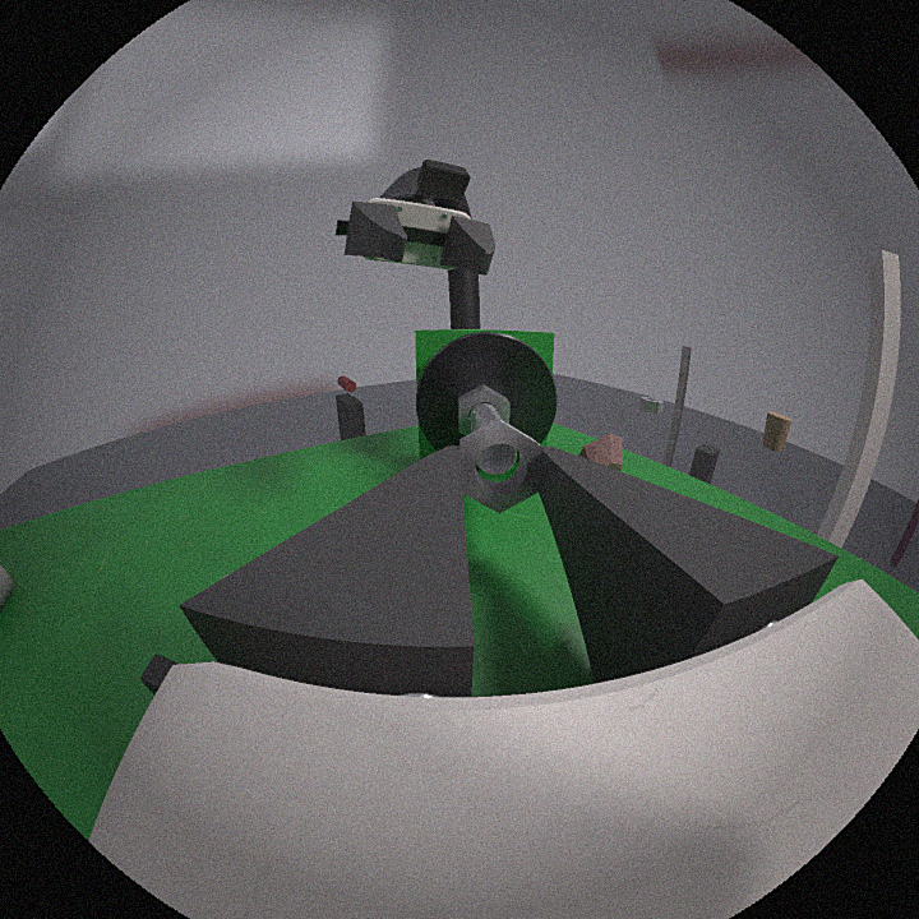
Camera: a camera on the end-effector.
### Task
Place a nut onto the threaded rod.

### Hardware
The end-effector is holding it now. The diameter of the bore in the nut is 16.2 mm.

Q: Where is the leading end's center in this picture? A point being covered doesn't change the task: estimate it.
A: [496, 459]
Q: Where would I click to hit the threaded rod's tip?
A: [496, 456]
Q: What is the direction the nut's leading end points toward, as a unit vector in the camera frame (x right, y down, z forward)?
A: [0.02, -0.22, 0.98]
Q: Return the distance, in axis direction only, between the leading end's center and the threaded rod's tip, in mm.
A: 3.2 mm
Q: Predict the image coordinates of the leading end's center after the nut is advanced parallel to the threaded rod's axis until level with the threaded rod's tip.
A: [495, 456]
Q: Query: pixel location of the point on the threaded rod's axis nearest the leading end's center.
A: [497, 459]
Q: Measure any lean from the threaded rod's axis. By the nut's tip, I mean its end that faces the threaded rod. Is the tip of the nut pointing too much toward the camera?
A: No
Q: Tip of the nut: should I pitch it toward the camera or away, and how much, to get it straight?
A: Toward, 11°
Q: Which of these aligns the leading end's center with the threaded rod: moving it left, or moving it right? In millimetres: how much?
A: right, 0.1 mm
